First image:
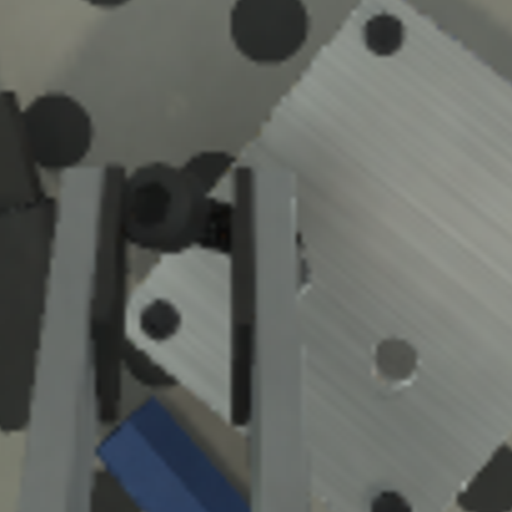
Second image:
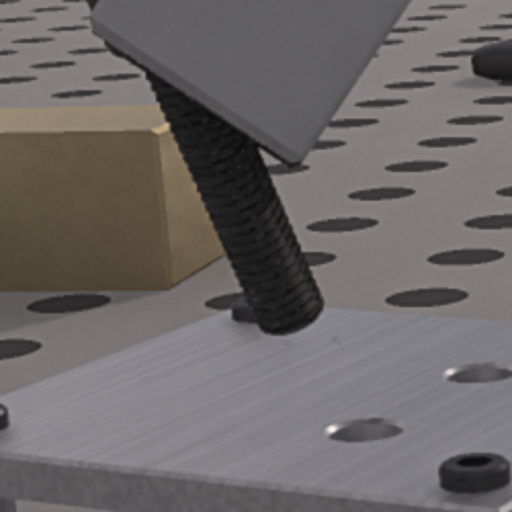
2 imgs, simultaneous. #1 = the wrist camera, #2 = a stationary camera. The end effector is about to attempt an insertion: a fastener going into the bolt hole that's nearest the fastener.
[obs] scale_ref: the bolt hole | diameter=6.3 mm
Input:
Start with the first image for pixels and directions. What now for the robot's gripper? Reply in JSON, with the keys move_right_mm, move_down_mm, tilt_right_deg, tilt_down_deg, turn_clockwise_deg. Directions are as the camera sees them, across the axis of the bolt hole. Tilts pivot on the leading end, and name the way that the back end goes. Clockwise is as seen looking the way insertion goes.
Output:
{"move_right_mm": -0.8, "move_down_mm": 5.2, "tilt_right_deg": 19, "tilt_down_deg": 16, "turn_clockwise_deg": 0}
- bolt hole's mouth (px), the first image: (287, 273)
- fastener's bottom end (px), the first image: (283, 247)
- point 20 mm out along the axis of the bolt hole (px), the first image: (266, 302)
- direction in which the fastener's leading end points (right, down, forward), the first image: [0.48, 0.21, 0.85]
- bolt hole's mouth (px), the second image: (365, 429)
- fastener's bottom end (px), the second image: (291, 315)
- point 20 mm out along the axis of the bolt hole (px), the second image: (346, 197)
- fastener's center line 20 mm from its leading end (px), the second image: (204, 116)
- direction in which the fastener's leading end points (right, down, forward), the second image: [0.23, 0.77, 0.59]
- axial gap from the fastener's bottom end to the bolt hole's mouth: 10.3 mm
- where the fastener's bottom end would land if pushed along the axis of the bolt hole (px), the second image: (302, 433)
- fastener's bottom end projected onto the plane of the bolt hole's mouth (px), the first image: (293, 235)
